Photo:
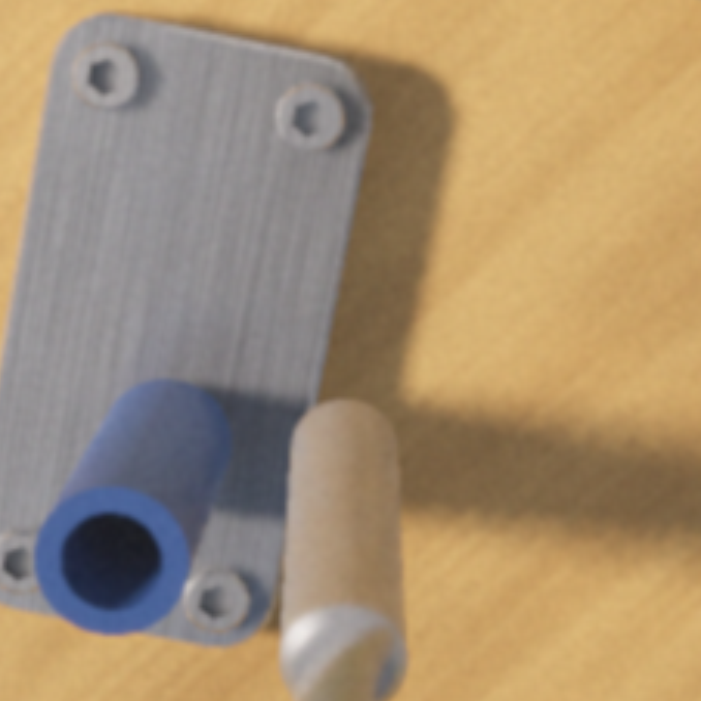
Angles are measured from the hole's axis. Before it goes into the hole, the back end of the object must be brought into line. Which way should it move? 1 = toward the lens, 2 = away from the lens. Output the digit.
1
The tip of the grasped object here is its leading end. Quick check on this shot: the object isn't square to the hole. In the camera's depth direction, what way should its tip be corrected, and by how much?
Away from the camera, 7°
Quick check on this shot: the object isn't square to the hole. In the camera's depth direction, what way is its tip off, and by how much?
Toward the camera, 7°
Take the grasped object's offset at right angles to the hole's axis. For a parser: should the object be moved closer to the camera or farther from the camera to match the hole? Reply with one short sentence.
It should be moved farther from the camera.
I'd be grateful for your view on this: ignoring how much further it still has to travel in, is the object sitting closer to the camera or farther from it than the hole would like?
closer
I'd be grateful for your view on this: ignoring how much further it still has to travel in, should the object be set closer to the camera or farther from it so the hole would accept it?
farther
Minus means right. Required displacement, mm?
13.9 mm
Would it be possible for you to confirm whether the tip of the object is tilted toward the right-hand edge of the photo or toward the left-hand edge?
It is tilted toward the left-hand edge.
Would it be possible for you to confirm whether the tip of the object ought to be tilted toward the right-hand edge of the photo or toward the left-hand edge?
It ought to be tilted toward the right-hand edge.
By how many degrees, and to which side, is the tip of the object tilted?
5° to the left
